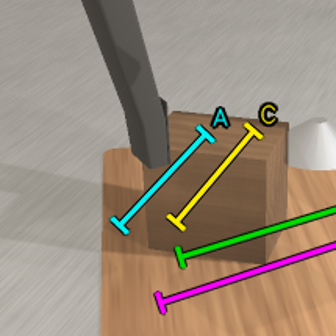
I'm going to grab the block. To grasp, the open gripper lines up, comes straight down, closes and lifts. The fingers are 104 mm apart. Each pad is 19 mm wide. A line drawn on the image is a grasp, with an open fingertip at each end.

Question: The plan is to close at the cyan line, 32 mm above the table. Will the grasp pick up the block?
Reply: Yes.
